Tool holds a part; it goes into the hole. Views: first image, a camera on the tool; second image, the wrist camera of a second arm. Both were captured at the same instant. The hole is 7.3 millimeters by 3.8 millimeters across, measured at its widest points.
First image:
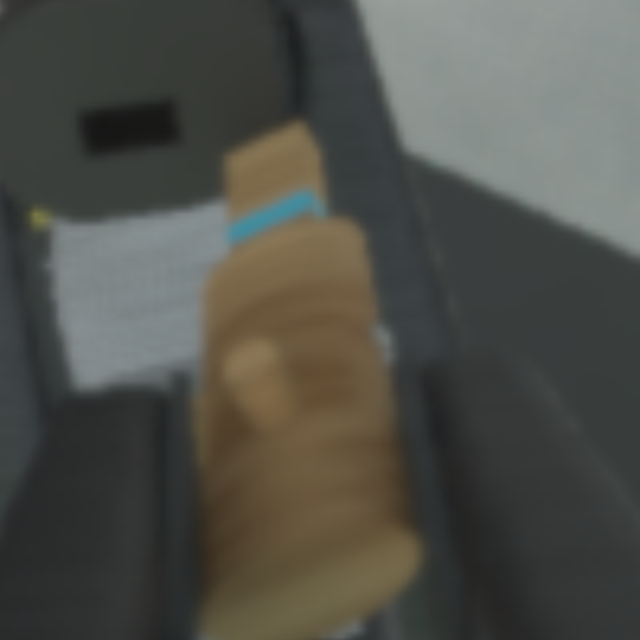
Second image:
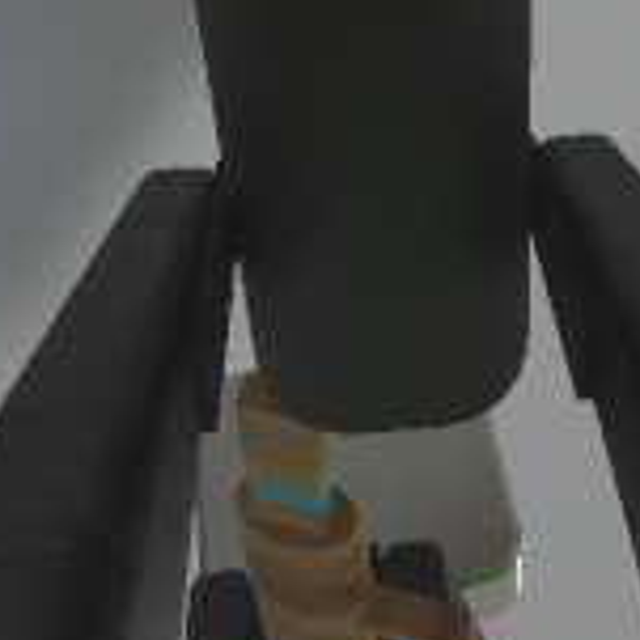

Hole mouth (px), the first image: (130, 130)
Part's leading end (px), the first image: (272, 153)
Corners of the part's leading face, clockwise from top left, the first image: (226, 155), (301, 120), (317, 151), (242, 185)
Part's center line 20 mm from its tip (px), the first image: (285, 308)
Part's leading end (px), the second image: (273, 396)
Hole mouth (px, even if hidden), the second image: (395, 339)
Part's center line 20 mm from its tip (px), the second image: (301, 539)
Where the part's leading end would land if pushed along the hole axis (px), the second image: (271, 382)
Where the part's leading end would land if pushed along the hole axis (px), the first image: (270, 142)
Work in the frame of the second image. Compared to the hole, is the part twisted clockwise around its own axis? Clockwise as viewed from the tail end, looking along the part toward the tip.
No
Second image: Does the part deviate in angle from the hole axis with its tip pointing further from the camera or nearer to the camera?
Further
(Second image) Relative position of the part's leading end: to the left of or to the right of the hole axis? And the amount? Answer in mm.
10.9 mm left
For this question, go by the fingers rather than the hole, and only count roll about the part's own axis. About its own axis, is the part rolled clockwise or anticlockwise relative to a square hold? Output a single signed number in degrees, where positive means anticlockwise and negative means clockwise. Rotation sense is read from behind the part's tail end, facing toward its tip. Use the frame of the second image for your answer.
21
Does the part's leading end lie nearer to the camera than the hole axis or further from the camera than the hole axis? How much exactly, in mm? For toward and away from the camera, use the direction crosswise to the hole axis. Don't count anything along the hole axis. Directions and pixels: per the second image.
1.7 mm nearer
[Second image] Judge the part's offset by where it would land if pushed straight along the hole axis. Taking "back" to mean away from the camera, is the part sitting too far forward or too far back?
too far forward
